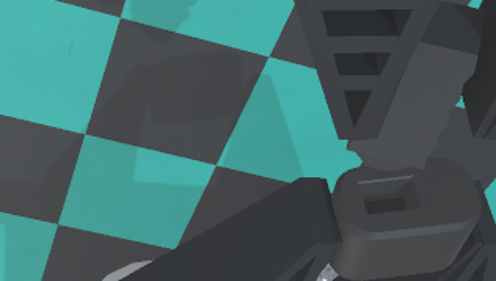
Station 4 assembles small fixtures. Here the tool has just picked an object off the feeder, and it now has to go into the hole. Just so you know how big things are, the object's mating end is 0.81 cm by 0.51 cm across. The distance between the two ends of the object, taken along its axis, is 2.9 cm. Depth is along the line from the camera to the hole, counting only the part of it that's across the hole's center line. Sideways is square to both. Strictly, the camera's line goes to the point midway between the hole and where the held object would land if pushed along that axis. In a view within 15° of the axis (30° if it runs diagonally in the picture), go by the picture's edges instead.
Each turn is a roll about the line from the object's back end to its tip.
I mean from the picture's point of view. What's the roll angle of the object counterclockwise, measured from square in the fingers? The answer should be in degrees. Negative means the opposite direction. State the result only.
-20
